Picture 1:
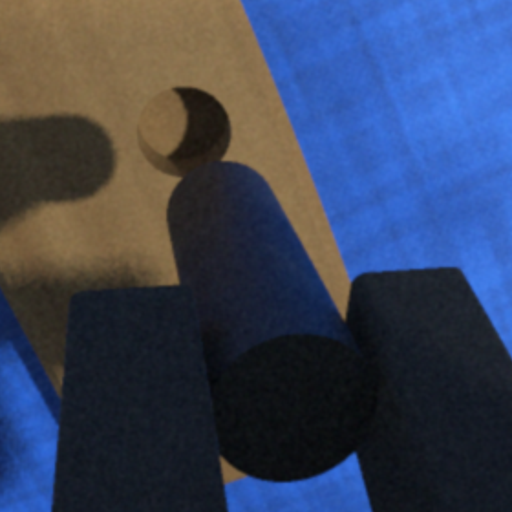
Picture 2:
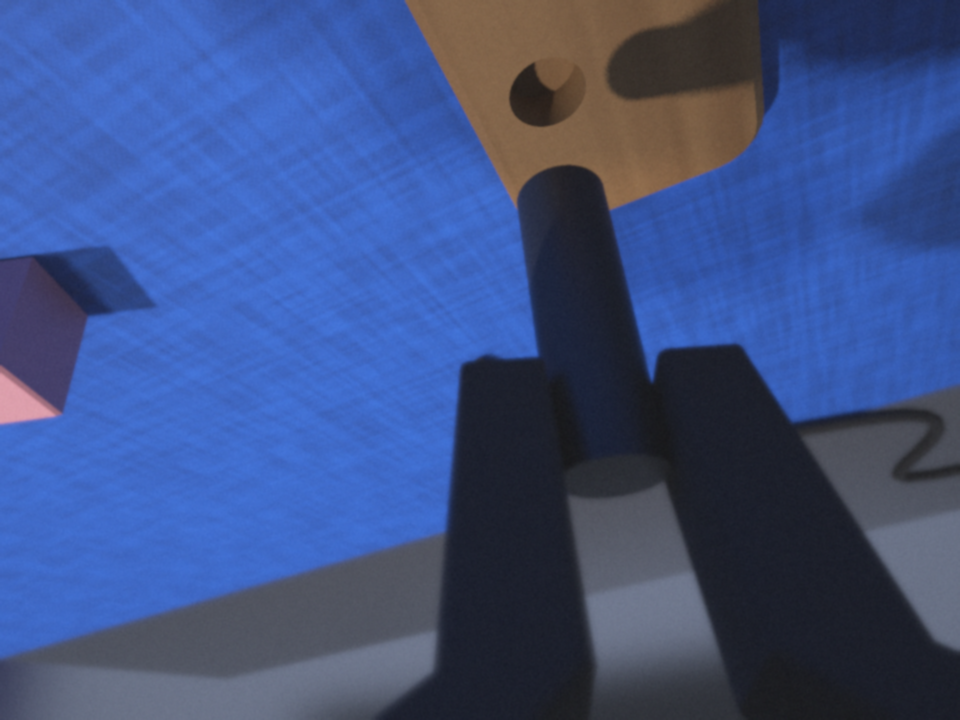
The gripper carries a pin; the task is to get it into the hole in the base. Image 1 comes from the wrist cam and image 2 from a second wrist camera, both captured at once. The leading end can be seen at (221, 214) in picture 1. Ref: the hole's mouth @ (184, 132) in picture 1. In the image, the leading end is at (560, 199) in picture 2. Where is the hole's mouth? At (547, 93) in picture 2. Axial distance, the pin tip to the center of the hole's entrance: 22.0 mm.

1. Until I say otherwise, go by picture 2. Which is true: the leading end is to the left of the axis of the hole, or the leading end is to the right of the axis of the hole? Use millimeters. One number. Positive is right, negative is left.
-2.1
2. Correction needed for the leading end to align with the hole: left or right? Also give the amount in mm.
Right, 2.1 mm
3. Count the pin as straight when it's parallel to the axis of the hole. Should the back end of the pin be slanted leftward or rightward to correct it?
It should be slanted rightward.
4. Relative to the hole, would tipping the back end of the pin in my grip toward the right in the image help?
Yes
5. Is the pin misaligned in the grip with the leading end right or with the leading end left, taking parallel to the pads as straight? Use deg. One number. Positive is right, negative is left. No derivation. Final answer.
-1
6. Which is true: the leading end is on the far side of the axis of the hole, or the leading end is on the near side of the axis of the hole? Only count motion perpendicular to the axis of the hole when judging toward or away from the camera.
Near side
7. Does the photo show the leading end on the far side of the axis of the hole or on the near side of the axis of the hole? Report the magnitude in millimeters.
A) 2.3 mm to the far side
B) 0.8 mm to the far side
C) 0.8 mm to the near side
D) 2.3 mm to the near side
D
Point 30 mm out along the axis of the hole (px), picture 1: (196, 231)
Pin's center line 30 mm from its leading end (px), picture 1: (281, 376)
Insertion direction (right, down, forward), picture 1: [0.07, -0.42, 0.90]
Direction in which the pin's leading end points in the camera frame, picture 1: [0.01, -0.40, 0.92]
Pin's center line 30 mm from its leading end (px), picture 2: (605, 434)
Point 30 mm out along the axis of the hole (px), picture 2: (597, 257)
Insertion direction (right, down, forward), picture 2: [-0.12, -0.83, 0.55]
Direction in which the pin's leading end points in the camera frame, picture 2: [-0.06, -0.84, 0.53]
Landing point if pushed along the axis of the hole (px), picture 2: (528, 85)
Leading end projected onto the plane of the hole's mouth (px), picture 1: (208, 145)
